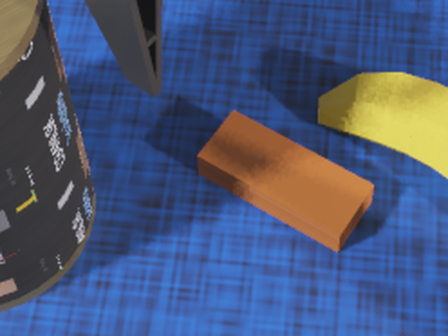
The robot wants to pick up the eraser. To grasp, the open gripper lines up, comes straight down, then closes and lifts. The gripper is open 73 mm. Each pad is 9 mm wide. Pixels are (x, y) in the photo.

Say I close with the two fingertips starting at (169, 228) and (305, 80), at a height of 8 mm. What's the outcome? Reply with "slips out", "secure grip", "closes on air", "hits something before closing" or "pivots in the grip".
secure grip
